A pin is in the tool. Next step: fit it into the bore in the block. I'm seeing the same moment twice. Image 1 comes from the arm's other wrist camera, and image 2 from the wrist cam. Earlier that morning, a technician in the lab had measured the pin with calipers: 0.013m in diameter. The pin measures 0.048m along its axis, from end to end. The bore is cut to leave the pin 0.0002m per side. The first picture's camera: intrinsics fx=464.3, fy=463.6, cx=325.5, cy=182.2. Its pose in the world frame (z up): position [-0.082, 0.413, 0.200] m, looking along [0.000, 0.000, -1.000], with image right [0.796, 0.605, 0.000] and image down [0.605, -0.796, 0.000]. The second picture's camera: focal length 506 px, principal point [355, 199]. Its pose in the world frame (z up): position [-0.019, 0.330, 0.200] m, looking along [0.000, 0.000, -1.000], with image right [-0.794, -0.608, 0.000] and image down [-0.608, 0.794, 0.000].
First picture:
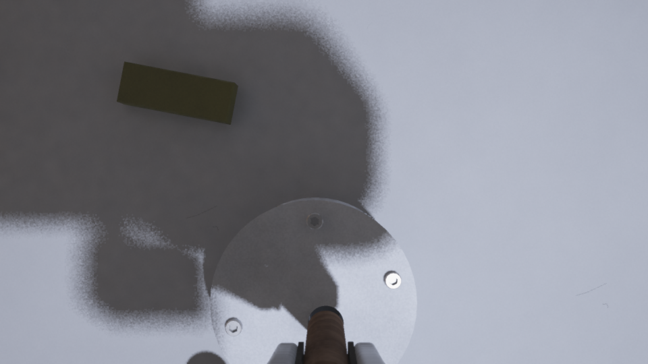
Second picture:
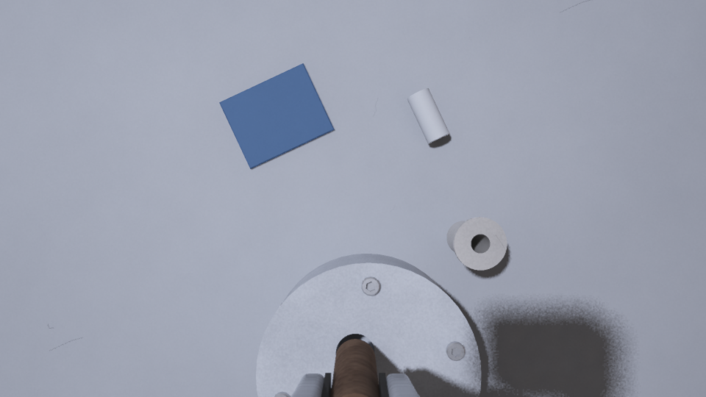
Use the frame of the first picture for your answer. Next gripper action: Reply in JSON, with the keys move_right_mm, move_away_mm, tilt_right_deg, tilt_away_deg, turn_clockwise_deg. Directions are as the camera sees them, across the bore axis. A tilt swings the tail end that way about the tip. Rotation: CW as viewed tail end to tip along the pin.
{"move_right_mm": 0.0, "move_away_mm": 0.0, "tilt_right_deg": 0, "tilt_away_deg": 0, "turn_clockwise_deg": 0}
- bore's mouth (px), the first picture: [325, 323]
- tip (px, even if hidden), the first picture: [325, 328]
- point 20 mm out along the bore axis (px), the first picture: [325, 342]
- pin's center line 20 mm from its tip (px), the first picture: [325, 348]
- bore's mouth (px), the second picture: [355, 353]
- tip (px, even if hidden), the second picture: [355, 358]
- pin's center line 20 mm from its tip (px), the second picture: [355, 379]
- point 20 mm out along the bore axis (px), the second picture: [355, 373]
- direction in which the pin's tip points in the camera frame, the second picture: [0.00, 0.00, 1.00]
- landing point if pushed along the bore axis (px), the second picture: [355, 353]
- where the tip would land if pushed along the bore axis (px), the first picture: [325, 323]
